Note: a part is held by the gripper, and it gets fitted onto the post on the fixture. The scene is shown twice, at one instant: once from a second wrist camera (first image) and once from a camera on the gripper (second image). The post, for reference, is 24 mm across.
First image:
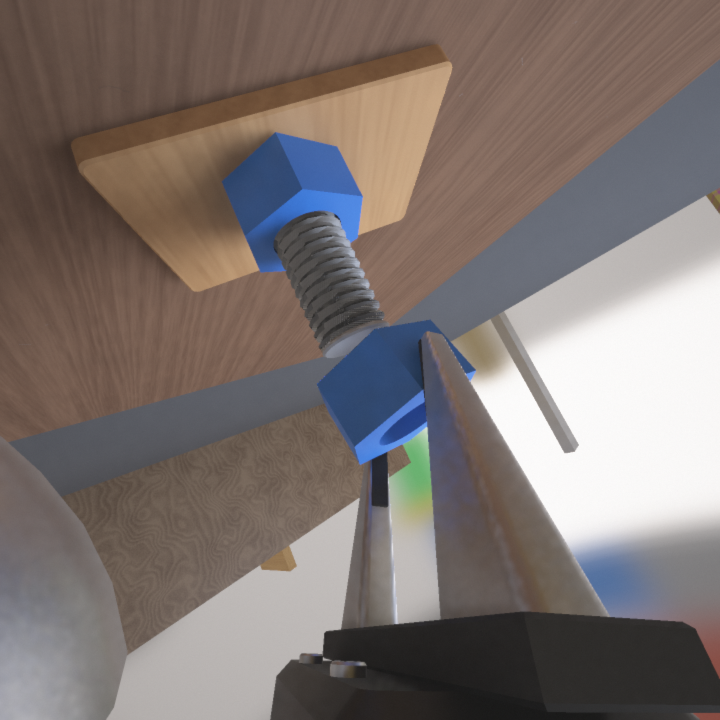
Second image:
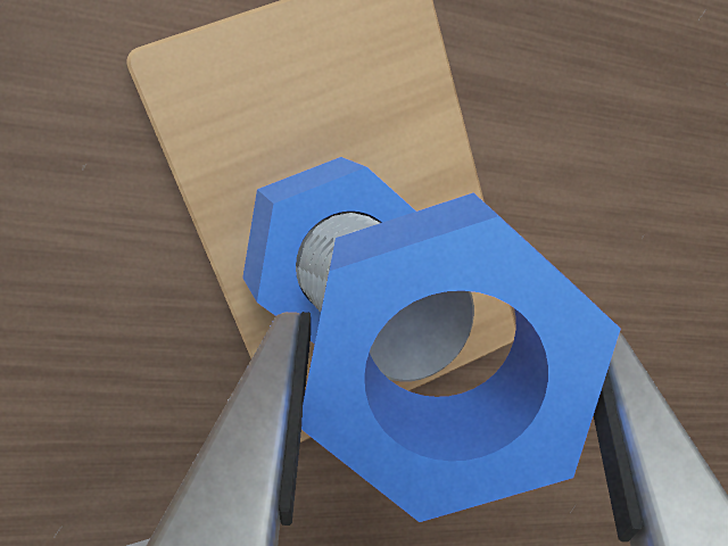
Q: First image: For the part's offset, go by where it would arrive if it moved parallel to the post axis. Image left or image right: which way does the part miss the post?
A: Image right
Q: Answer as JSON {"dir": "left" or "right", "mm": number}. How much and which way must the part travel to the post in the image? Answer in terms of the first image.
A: {"dir": "left", "mm": 2.1}
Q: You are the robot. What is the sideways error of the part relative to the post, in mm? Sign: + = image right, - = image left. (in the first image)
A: +2.1 mm
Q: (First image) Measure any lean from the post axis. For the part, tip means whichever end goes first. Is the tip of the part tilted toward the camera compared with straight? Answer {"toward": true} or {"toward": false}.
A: {"toward": false}
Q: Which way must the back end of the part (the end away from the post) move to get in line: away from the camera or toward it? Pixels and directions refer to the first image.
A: Away from the camera
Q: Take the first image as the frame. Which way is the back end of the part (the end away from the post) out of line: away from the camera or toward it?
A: Toward it
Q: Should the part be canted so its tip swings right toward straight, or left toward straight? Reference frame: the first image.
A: Right
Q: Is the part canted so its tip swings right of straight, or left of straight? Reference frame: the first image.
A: Left
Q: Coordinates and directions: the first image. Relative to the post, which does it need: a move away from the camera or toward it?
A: toward
